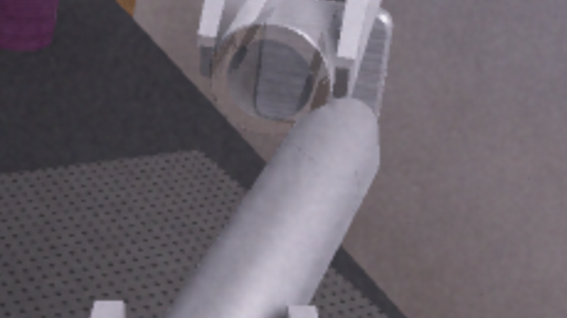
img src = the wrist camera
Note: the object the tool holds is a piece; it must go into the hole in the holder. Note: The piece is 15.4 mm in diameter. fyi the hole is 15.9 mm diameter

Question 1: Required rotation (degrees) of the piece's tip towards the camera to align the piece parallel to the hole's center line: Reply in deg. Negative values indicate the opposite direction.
-10.4
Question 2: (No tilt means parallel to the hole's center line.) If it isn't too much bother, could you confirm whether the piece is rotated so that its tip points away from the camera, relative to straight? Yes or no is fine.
No
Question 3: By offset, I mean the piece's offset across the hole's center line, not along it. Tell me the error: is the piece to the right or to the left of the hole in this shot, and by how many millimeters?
To the right, 15.7 millimeters
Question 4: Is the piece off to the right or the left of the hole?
It's off to the right.
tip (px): [350, 122]
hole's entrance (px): [269, 80]
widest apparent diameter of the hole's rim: 88 px
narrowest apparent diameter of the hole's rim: 79 px
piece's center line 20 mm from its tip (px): [311, 189]
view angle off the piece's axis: 35.8°
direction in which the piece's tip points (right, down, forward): [0.41, -0.56, 0.72]
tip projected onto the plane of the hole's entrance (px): [356, 94]
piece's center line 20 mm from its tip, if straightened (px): [337, 178]
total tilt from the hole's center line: 13.8°
